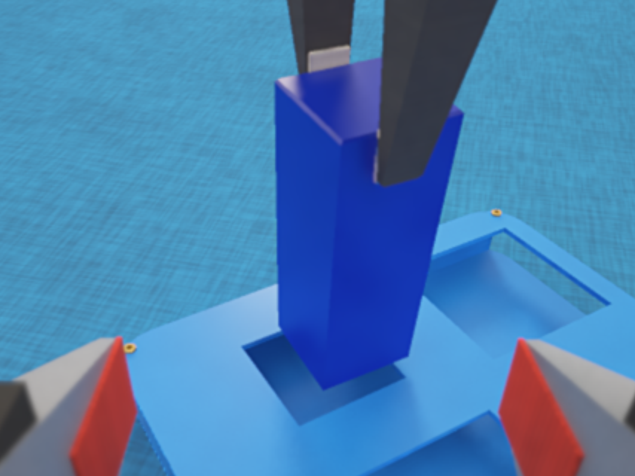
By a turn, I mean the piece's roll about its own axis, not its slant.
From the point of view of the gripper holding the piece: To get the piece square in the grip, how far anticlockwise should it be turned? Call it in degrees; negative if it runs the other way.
-2.4

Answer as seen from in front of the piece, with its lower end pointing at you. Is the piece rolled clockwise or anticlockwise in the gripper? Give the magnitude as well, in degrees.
2.4 deg clockwise
